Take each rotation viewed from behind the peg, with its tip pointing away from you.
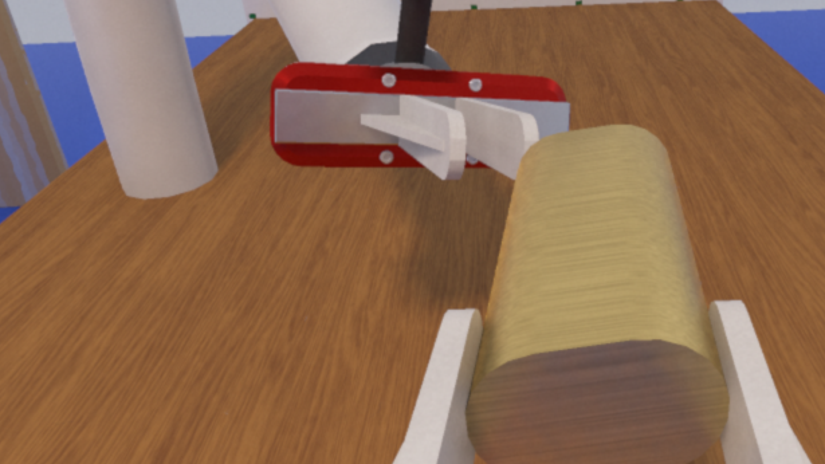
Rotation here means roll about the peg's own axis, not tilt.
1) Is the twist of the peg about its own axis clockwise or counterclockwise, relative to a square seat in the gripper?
Counterclockwise
